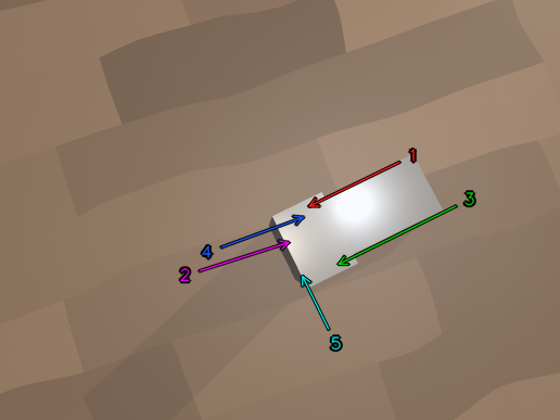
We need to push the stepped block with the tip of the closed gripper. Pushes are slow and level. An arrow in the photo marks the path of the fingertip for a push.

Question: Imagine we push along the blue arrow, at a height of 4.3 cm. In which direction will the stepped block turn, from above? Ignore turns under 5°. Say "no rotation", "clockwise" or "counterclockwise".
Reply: clockwise
